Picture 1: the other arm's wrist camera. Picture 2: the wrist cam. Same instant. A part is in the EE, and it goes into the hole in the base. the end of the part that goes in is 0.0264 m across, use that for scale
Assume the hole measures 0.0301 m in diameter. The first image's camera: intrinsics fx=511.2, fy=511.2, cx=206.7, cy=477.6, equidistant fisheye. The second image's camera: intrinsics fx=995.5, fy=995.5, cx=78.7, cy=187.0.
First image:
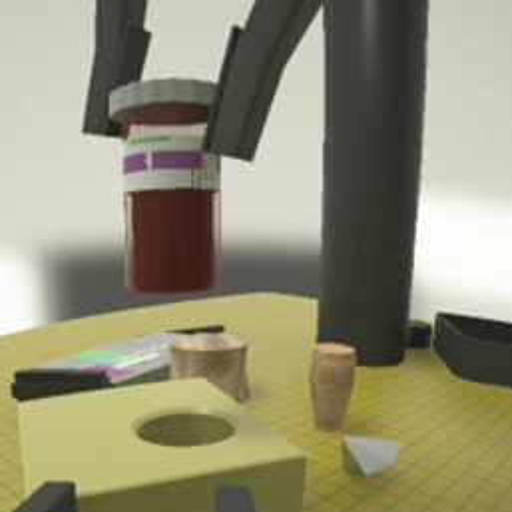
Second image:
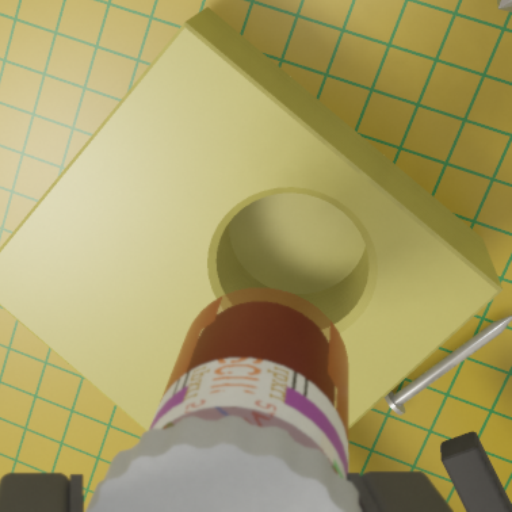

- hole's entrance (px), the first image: [185, 424]
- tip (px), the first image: [174, 288]
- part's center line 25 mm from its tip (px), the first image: [172, 200]
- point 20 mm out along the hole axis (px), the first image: [184, 361]
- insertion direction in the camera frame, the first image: [0.01, 0.89, 0.46]
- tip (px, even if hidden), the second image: [264, 362]
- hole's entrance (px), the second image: [290, 267]
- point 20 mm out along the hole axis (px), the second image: [284, 304]
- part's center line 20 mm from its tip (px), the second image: [252, 421]
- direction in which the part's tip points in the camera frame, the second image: [0.26, -0.26, 0.93]
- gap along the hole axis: 41.5 mm
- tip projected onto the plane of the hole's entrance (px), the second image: [281, 274]
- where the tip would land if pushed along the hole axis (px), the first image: [177, 425]

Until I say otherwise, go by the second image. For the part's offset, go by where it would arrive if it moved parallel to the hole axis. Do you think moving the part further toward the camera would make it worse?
No

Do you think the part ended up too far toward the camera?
No

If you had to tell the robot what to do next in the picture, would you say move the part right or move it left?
I'd say move it right.

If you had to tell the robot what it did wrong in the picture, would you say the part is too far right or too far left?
I'd say it's too far left.
